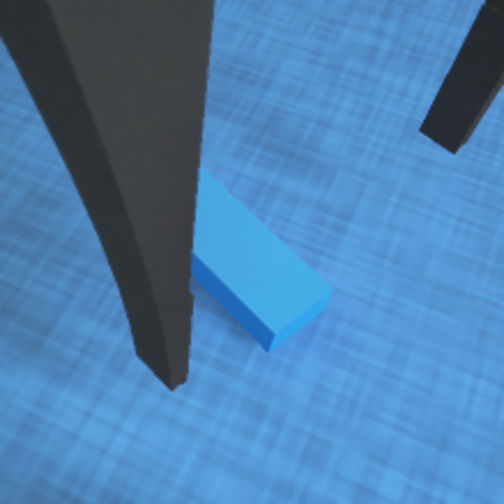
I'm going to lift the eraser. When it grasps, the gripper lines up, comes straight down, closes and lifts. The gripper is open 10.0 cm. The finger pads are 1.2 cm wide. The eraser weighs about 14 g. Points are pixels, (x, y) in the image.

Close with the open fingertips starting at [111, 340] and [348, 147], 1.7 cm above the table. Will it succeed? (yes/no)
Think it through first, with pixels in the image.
Way in: clear.
Between the pads: nothing. They close 0.4 cm short of it.
Answer: no
